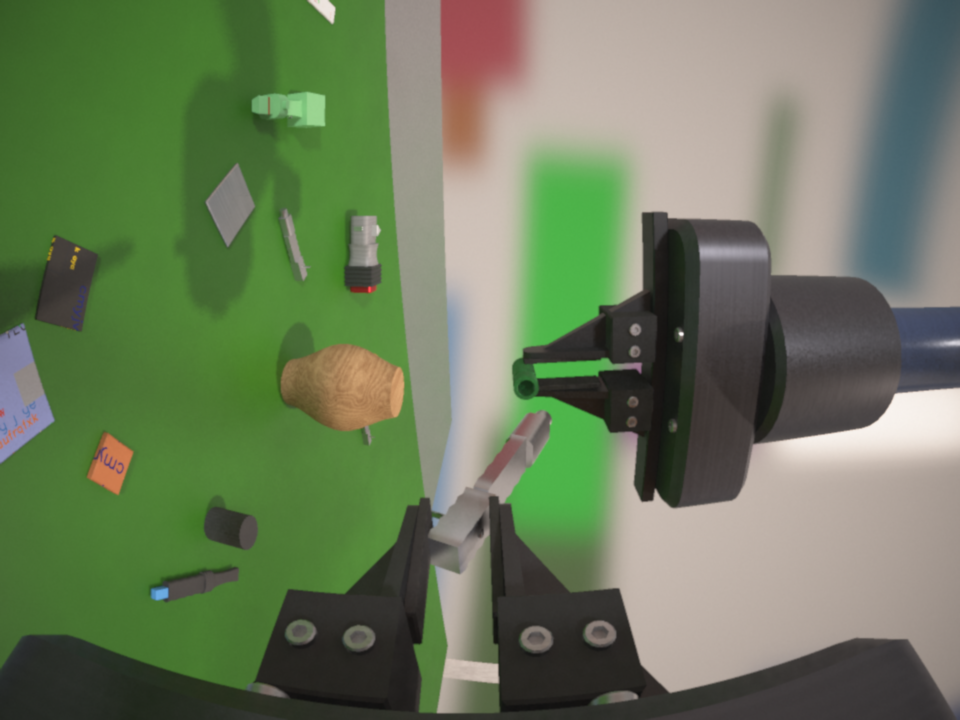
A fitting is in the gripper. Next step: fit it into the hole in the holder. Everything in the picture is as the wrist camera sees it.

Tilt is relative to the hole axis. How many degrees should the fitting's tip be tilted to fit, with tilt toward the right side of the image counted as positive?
-23.9°
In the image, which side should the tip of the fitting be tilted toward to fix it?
Left
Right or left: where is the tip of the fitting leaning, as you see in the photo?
right
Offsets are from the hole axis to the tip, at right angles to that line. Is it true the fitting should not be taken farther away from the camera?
No
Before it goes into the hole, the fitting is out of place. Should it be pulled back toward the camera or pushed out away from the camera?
Pushed out
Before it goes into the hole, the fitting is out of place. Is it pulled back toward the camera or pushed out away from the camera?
Pulled back
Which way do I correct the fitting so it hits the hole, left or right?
left
